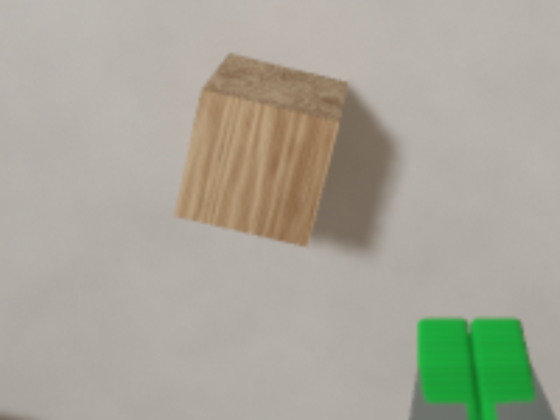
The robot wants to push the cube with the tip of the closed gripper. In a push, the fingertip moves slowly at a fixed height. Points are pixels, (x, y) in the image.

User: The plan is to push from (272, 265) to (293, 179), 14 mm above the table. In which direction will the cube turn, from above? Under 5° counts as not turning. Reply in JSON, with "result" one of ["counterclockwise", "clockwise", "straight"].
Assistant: {"result": "counterclockwise"}
